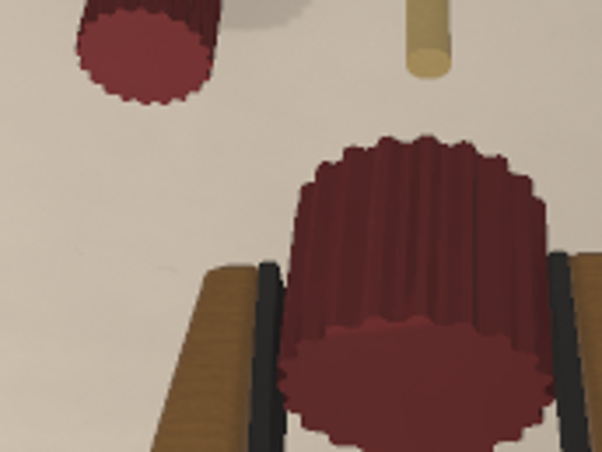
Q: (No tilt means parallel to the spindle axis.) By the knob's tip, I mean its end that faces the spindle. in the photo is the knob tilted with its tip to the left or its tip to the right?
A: right

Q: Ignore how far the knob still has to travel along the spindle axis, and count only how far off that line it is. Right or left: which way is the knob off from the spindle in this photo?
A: It's off to the left.

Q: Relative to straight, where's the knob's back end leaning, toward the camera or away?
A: It's leaning toward the camera.

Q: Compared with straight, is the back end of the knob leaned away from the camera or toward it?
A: Toward the camera

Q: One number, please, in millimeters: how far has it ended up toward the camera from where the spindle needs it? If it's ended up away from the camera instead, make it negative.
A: -1.2 mm

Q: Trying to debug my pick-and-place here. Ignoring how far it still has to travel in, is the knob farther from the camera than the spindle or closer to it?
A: Farther

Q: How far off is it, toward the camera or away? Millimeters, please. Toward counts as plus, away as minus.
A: -1.2 mm
